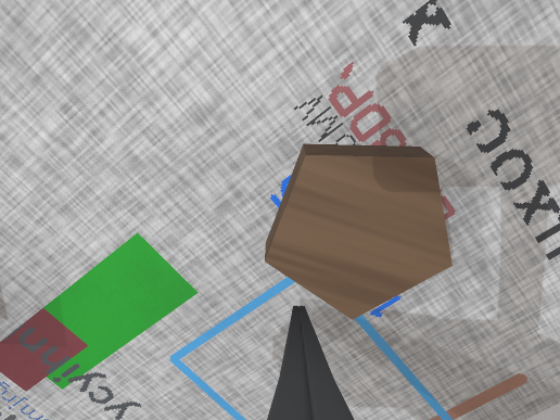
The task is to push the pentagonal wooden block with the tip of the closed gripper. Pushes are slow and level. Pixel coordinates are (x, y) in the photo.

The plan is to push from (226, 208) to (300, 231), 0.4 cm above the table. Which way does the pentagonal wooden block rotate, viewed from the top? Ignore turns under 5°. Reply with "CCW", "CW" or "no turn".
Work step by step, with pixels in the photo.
In the photo, it goes mostly right.
The center of mass is at (357, 227). Projected to the push's height, it's at (356, 223).
The push's line passes below the center of mass.
Pushing right, below the center of mass, turns it counterclockwise.
Answer: CCW
